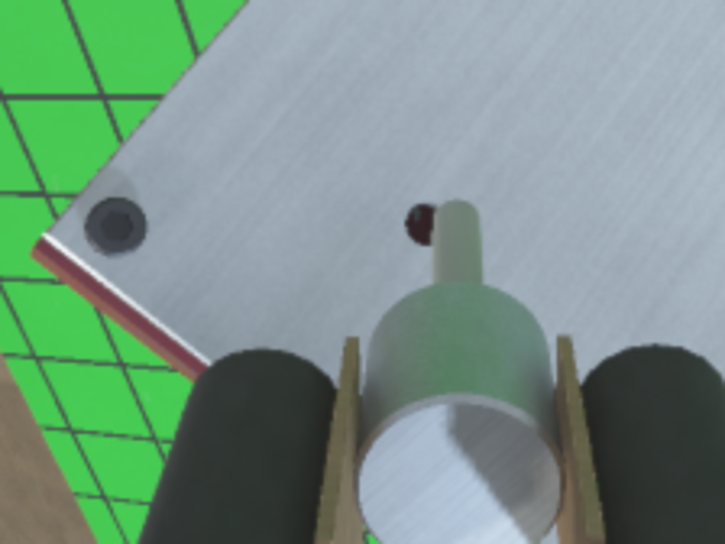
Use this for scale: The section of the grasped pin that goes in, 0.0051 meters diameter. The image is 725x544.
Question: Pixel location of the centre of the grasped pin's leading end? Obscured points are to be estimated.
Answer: (457, 219)

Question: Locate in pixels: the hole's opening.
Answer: (426, 224)

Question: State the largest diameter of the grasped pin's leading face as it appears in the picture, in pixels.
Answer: 39 px

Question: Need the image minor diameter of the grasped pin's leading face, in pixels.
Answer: 35 px

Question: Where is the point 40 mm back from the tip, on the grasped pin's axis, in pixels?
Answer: (459, 427)

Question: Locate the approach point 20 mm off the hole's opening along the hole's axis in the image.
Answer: (482, 212)

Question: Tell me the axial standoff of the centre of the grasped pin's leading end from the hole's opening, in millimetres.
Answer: 17.1 mm

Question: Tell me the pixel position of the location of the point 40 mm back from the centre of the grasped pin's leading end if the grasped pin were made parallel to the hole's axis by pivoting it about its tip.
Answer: (616, 186)

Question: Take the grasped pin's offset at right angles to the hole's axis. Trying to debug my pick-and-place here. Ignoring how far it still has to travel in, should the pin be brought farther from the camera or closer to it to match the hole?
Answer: Farther

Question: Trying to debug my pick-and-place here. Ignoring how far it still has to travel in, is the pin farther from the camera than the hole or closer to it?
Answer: Closer

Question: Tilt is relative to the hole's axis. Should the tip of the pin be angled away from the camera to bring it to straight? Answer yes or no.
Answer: no

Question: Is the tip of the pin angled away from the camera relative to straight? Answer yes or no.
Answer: yes

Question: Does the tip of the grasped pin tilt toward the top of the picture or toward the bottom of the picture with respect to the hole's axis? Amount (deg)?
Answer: up, 24 degrees

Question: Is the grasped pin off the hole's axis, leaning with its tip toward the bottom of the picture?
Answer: no
